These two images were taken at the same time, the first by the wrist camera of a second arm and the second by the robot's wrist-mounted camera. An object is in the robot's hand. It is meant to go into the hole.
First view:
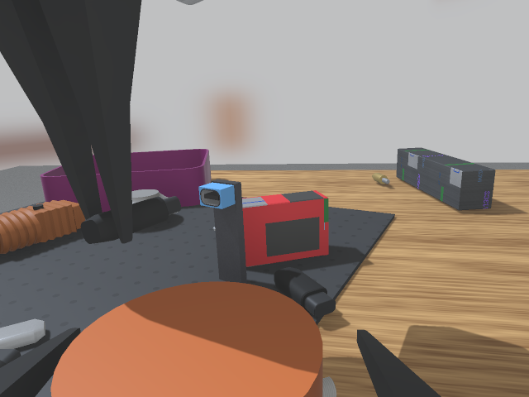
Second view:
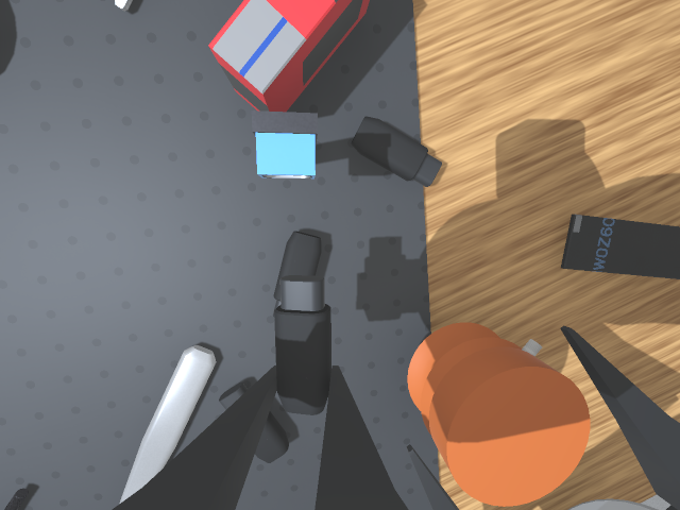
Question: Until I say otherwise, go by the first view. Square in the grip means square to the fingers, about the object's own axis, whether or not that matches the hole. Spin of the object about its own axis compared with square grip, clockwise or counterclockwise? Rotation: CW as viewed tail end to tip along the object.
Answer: Counterclockwise

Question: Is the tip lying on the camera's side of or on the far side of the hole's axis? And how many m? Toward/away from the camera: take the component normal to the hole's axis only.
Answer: 0.0051 m to the camera's side

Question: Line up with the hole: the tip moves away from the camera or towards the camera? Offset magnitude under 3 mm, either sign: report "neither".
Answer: Away

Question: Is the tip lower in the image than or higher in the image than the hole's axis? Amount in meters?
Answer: 0.0027 m higher

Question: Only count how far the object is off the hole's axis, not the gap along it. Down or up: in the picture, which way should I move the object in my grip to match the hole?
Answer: down

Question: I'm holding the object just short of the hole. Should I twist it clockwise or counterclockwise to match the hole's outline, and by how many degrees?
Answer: Clockwise, 16.8 degrees.

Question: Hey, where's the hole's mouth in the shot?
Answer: [210, 197]

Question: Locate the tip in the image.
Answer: [171, 205]

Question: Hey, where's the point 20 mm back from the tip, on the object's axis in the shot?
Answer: [136, 216]

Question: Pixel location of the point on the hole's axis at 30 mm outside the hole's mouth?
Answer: [167, 212]

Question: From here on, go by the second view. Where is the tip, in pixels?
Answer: [302, 278]

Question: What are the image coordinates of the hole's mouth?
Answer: [287, 176]

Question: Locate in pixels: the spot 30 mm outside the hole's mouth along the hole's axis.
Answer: [290, 275]

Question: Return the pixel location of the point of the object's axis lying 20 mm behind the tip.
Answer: [303, 341]

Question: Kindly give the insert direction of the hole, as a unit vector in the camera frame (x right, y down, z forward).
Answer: [0.00, -0.99, -0.15]

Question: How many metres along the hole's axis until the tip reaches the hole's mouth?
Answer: 0.0300 m

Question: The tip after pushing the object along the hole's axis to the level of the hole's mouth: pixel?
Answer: [300, 175]

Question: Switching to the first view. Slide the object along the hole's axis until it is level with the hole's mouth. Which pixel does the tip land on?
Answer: [214, 190]
